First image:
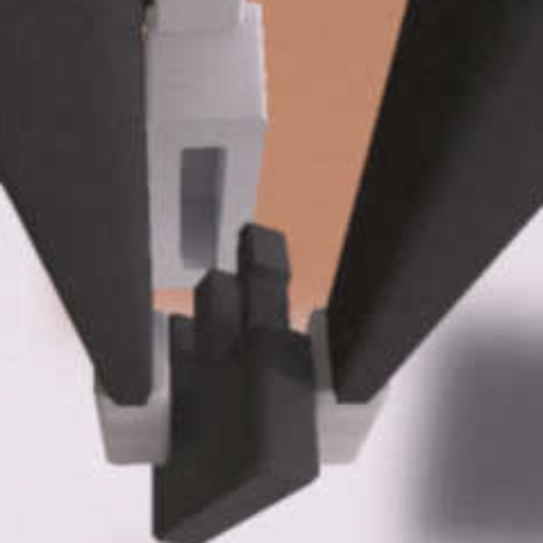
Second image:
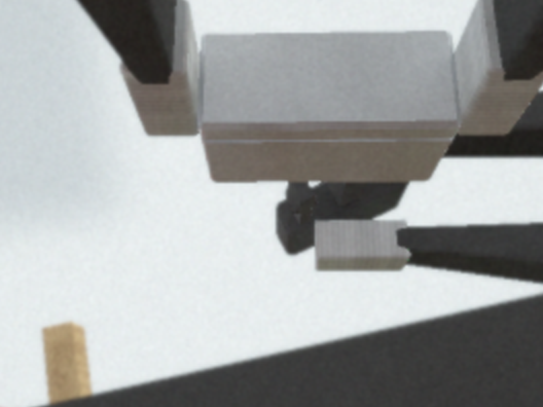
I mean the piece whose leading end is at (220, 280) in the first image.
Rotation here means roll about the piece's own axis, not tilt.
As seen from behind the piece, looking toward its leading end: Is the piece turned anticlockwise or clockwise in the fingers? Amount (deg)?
Clockwise, 25.5°
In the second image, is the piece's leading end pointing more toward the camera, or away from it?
Toward
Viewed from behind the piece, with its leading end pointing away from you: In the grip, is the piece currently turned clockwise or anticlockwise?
Clockwise
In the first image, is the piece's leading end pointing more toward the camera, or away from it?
Away
